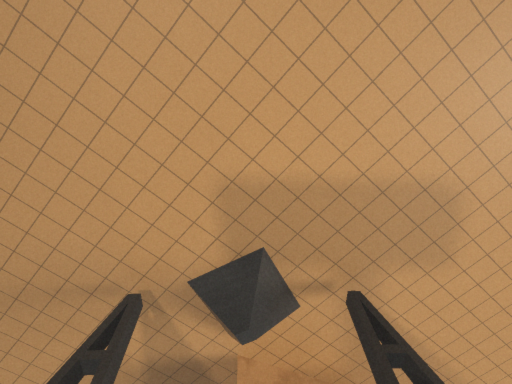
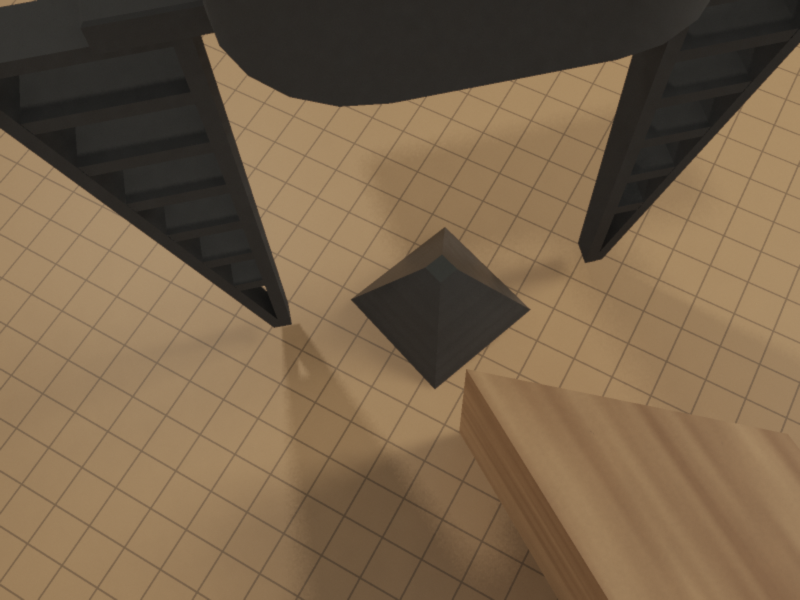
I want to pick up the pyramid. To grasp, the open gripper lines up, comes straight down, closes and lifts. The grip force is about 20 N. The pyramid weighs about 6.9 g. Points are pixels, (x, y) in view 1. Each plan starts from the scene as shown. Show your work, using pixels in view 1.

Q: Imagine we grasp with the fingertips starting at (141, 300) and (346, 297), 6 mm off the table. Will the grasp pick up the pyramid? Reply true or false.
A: Way in: clear.
The fingers overlap it by 14 mm from their tips.
They meet a corner or a slope.
That's too steep for friction to hold.
Answer: false

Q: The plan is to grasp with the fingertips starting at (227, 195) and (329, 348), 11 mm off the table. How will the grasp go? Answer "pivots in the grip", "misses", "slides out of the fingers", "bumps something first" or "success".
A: Way in: clear.
Between the pads: nothing. They close 7 mm to the side of it.
Answer: misses
